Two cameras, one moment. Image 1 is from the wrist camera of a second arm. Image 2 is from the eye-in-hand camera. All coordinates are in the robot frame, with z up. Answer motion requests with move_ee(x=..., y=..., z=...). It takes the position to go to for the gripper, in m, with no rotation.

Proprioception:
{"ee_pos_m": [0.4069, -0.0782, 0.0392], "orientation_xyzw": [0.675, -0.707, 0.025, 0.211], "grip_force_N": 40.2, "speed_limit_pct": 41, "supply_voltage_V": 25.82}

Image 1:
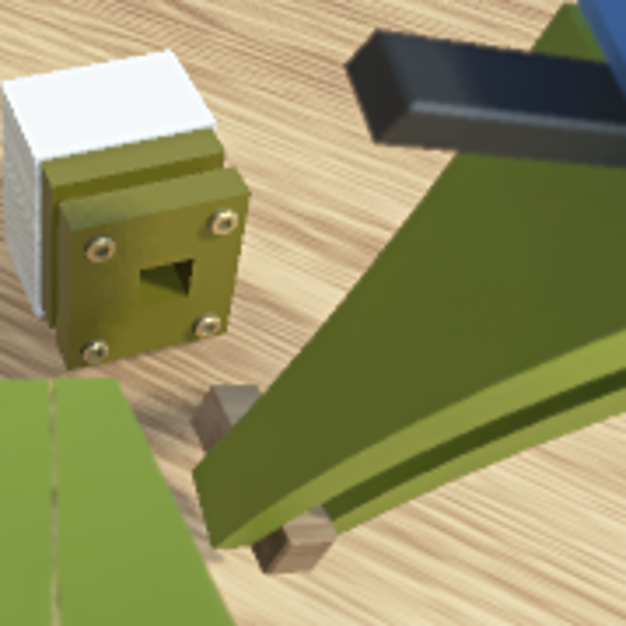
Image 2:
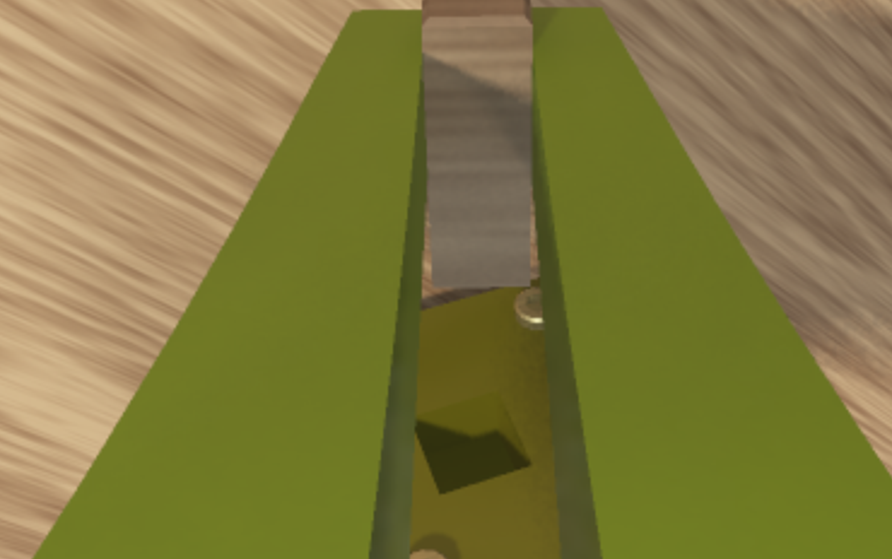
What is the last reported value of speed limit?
41%

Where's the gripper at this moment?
[0.4069, -0.0782, 0.0392]
